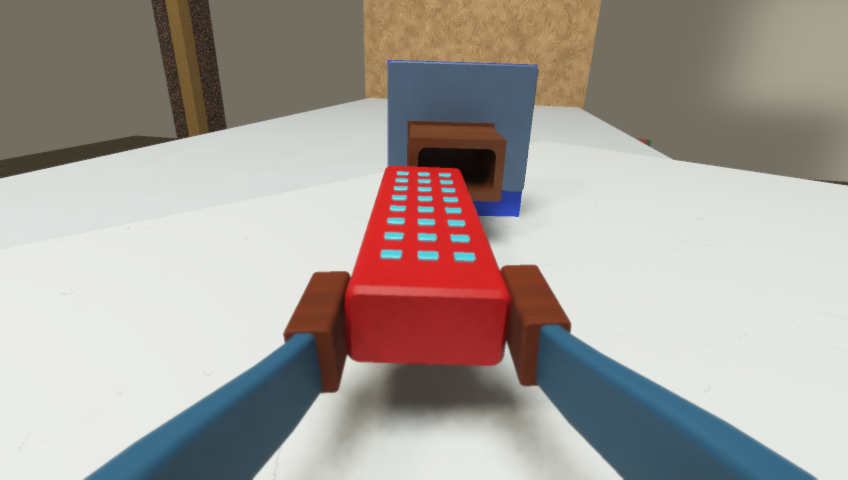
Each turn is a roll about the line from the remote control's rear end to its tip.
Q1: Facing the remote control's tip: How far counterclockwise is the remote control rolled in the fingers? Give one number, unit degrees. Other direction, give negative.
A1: 4
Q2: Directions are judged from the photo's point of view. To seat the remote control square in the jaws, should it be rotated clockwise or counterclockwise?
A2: counterclockwise
